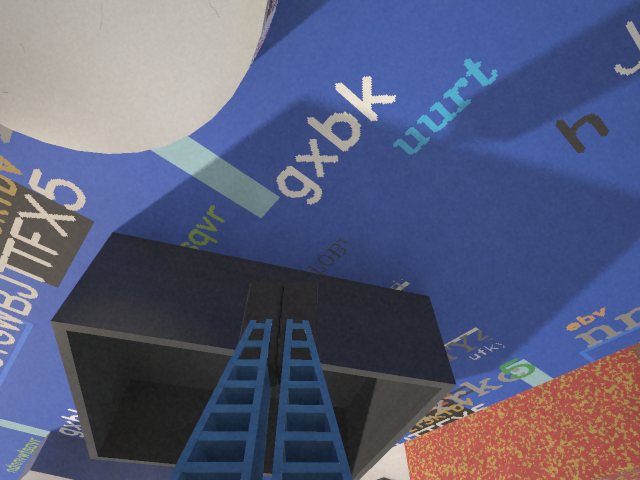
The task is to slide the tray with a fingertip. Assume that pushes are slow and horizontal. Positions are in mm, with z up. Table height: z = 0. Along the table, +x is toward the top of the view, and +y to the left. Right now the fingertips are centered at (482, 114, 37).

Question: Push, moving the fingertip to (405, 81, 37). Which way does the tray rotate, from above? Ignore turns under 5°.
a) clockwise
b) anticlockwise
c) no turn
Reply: a

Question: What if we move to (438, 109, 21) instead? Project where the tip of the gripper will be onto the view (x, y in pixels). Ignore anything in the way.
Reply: (305, 335)

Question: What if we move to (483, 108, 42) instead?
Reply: (303, 304)

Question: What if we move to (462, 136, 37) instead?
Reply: (228, 331)
